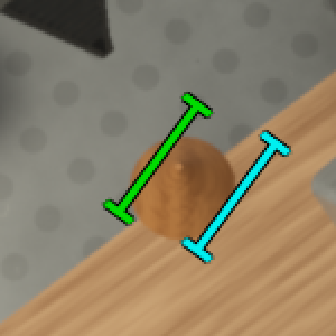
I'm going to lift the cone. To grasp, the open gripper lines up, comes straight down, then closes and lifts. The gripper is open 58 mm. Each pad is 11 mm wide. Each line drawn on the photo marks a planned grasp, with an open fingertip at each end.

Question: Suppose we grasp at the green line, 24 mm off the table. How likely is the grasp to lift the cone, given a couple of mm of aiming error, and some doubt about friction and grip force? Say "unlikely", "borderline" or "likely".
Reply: unlikely
